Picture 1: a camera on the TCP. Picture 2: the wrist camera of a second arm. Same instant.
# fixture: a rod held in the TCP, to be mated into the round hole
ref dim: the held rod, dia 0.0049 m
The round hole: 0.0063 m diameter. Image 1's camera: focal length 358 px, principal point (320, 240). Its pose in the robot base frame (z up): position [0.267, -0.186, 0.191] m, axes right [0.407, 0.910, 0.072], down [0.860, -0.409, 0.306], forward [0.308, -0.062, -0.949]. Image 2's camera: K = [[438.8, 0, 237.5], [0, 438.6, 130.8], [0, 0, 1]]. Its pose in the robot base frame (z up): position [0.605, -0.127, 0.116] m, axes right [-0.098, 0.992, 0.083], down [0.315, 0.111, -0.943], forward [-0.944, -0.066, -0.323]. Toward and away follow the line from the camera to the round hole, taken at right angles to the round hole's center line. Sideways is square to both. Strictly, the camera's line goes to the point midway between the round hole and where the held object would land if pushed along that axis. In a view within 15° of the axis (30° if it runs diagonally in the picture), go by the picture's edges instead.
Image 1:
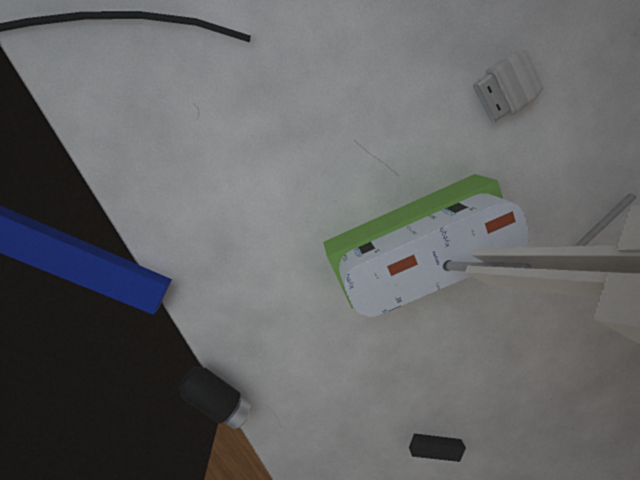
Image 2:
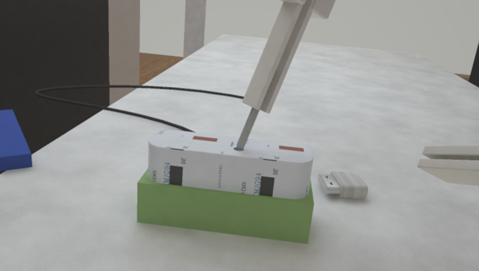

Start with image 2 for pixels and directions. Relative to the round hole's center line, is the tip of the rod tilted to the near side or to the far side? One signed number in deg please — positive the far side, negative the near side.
-14
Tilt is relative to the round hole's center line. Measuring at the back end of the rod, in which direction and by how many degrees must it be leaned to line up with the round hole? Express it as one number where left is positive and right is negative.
+17°
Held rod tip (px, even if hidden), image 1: (449, 265)
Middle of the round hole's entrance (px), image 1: (448, 265)
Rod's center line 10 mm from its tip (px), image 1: (461, 266)
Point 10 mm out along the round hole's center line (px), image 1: (456, 273)
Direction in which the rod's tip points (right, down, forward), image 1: [-0.23, 0.04, 0.97]
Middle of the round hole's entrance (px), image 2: (238, 149)
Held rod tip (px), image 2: (239, 147)
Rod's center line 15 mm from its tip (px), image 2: (249, 124)
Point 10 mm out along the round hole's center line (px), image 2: (240, 133)
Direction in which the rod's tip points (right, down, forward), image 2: [-0.38, 0.92, 0.09]
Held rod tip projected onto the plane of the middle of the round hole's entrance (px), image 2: (239, 149)
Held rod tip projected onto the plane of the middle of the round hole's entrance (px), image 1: (449, 265)
